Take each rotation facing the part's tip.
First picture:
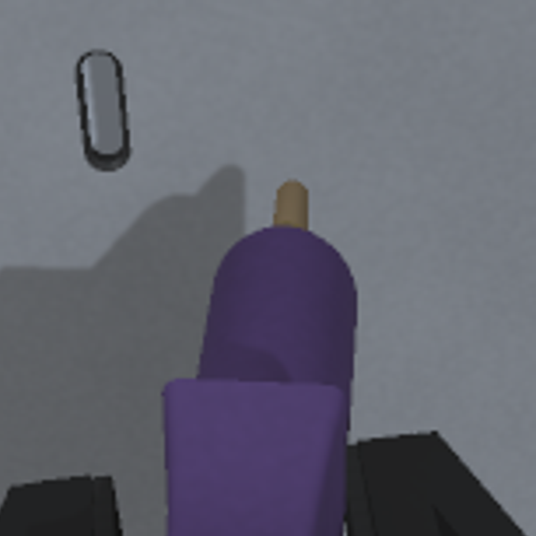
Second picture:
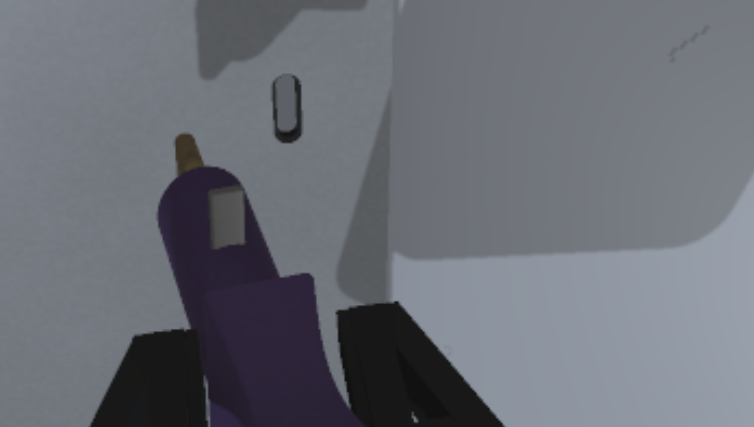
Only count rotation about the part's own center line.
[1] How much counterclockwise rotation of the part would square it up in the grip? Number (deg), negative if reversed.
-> -4.6
